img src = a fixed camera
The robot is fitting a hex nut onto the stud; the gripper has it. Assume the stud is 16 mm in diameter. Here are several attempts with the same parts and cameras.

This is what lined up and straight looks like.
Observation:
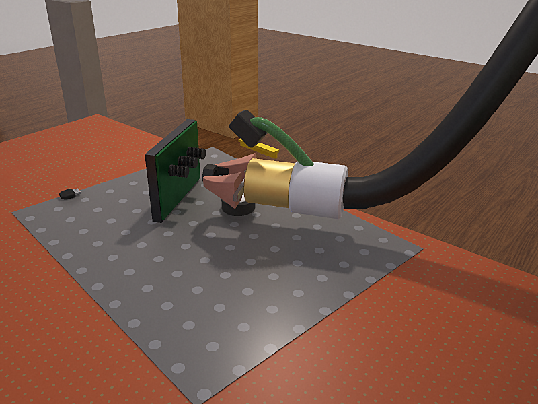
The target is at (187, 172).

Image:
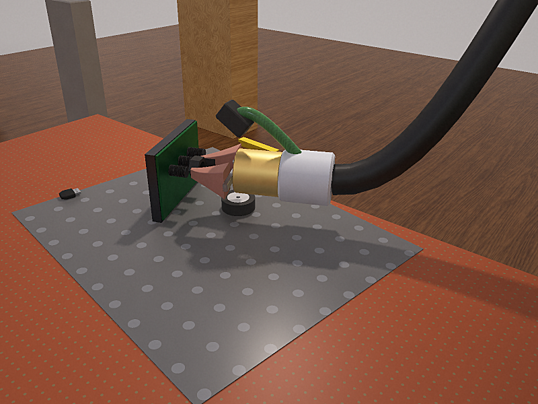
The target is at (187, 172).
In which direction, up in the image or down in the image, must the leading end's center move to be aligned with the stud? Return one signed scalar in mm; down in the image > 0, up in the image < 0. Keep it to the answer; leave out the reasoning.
9.0
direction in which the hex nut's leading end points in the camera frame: [-0.95, -0.17, 0.26]

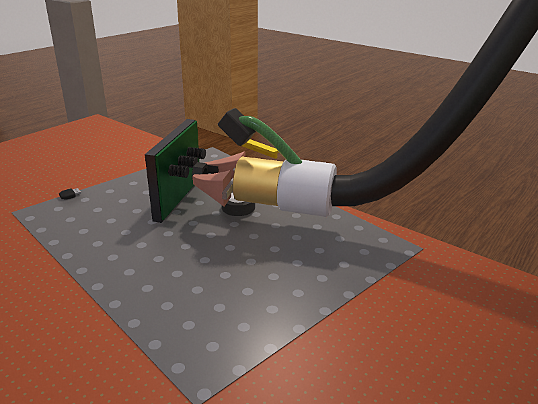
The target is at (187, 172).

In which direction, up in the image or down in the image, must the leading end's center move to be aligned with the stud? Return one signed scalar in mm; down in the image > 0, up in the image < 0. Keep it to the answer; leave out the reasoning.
0.6
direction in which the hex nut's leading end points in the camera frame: [-0.97, -0.14, 0.22]

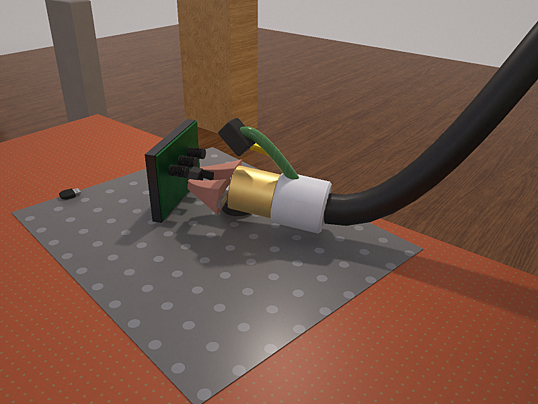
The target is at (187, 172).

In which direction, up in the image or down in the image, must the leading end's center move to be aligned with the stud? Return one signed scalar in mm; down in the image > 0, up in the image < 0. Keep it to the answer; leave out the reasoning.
-5.8
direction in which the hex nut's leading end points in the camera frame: [-0.96, -0.22, 0.17]

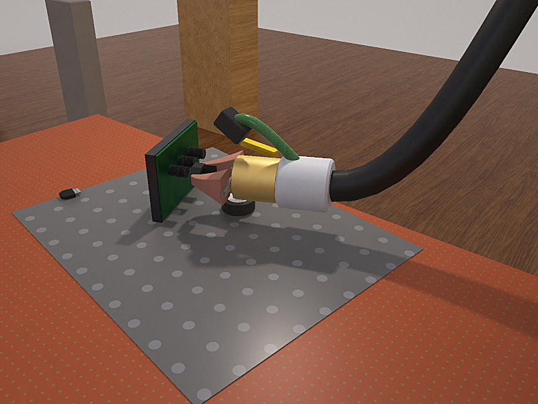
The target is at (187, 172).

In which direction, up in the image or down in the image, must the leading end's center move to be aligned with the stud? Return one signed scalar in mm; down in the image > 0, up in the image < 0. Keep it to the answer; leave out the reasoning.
0.2
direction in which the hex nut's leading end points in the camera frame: [-0.97, -0.14, 0.21]

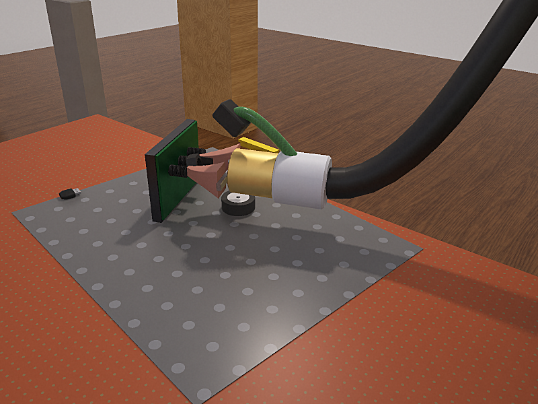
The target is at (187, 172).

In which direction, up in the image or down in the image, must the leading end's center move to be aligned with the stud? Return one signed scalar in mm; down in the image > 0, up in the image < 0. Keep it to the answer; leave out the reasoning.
9.3
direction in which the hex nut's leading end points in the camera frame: [-0.97, 0.13, 0.22]

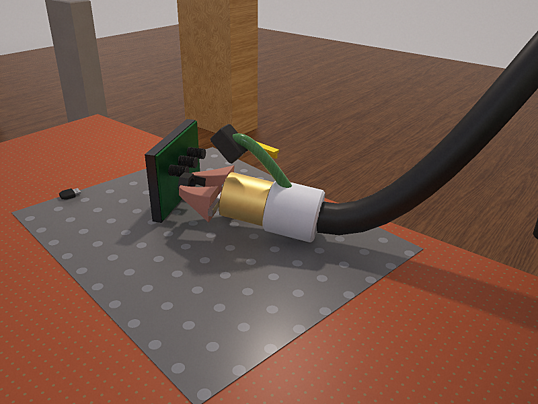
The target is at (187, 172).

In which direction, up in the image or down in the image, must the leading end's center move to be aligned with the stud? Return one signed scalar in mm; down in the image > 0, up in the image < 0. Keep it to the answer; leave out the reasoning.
-15.5
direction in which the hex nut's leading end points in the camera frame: [-0.96, -0.15, 0.24]
